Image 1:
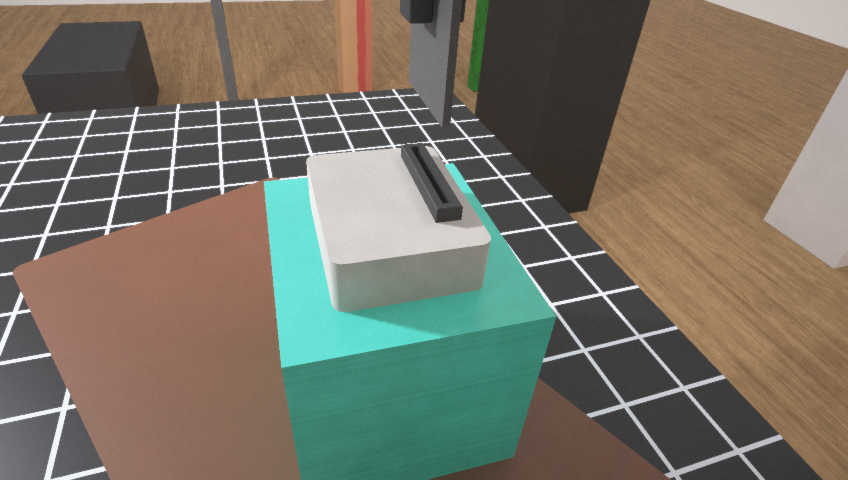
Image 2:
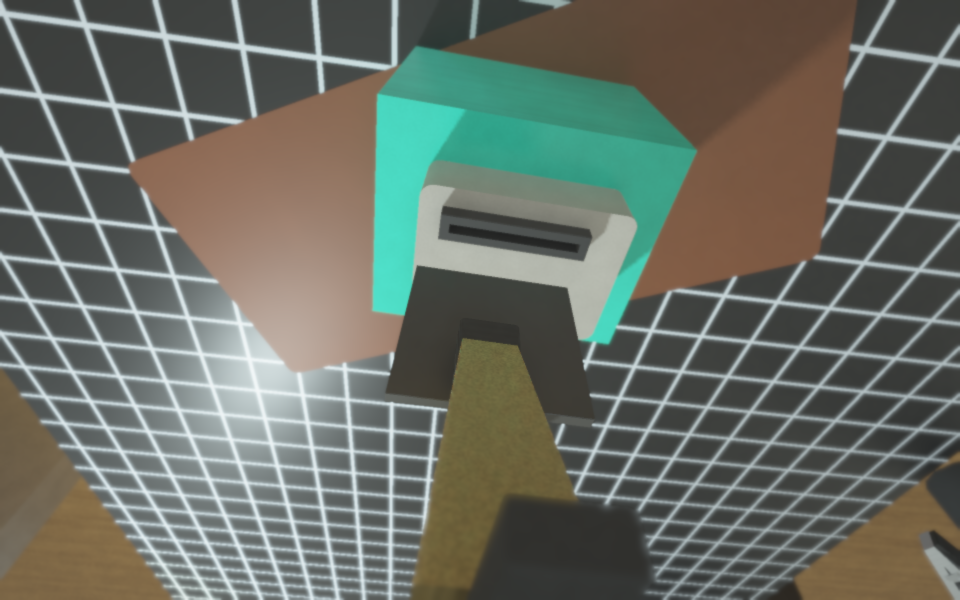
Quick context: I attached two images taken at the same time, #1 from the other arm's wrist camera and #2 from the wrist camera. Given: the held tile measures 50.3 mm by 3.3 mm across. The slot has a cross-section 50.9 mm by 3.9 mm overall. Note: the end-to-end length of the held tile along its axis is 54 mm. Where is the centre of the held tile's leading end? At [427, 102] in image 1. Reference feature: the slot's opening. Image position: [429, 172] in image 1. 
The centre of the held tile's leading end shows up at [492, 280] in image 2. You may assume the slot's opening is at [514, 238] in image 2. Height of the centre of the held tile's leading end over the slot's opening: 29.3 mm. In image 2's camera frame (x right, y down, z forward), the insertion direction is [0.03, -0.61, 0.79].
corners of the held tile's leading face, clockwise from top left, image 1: [408, 81], [415, 81], [450, 127], [442, 128]
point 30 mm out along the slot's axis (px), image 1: [434, 109]
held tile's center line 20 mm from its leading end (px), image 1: [430, 55]
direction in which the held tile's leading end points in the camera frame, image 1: [-0.06, 0.79, 0.61]
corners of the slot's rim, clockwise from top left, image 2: [449, 224], [580, 244], [577, 253], [448, 232]
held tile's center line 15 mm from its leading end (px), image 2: [491, 308]
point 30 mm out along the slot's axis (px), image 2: [517, 284]
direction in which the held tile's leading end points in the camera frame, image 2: [0.03, -0.61, 0.79]
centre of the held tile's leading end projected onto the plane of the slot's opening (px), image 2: [492, 235]
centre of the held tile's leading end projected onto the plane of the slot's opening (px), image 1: [423, 163]

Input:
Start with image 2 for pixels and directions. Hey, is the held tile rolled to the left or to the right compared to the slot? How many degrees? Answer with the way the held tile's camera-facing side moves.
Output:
0°

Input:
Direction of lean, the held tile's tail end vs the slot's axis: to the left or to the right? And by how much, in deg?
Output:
0°

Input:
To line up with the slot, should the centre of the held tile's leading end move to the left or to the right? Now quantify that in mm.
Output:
right, 8.3 mm

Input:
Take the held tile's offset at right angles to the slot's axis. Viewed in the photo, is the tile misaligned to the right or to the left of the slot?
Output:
Left

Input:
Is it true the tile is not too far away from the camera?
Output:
Yes

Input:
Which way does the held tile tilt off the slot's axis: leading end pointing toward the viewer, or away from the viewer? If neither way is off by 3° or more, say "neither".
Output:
neither
